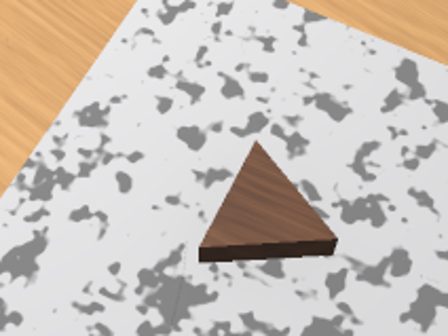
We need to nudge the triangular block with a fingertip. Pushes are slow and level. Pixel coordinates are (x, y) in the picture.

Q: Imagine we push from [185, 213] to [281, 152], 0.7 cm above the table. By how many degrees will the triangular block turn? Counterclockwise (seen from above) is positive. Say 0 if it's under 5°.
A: -25
